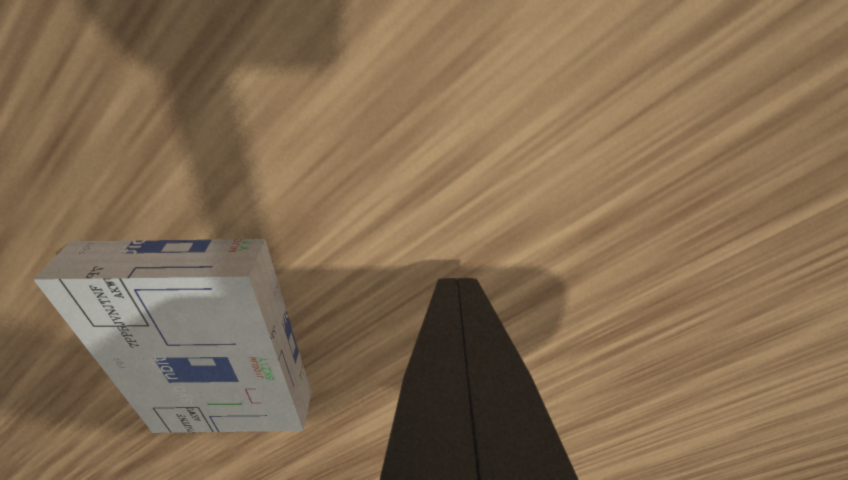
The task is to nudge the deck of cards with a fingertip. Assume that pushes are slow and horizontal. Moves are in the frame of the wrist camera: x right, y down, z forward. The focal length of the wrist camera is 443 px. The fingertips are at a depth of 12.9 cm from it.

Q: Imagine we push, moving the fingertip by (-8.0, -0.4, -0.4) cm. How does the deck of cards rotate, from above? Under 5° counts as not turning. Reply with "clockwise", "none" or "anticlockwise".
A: anticlockwise

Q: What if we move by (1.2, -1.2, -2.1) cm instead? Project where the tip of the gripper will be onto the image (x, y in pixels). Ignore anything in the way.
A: (513, 242)
